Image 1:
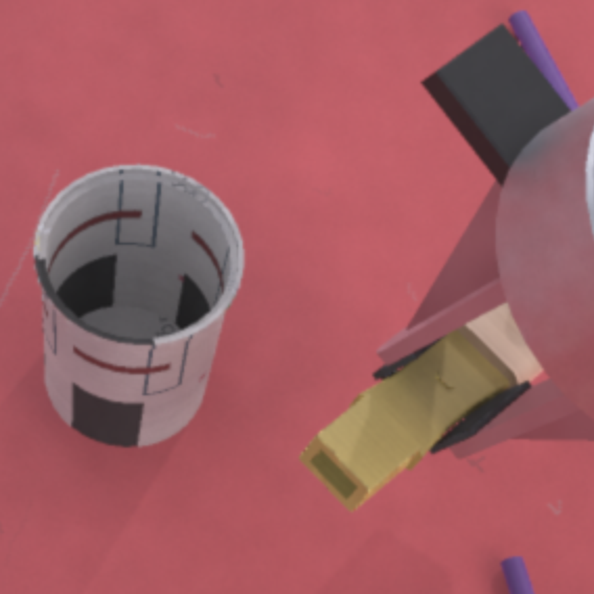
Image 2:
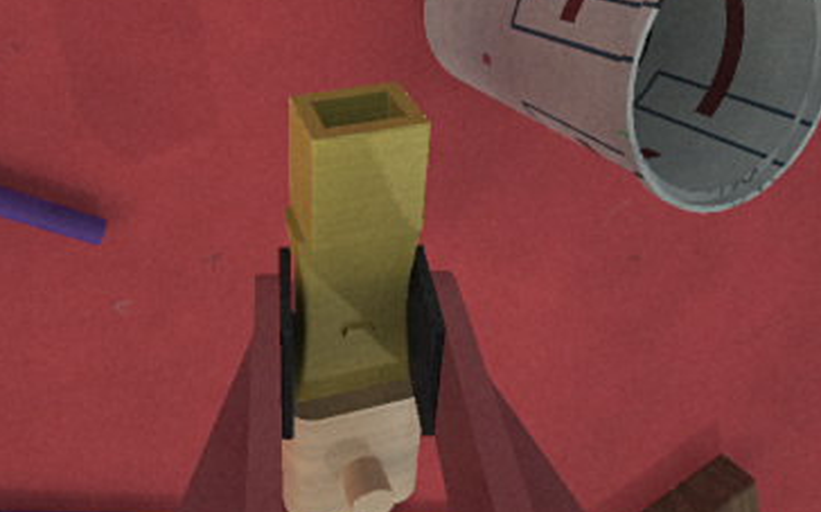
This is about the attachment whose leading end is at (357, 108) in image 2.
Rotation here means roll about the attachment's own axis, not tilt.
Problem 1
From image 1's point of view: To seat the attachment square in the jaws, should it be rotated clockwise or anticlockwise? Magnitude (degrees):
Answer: Clockwise, 13 degrees
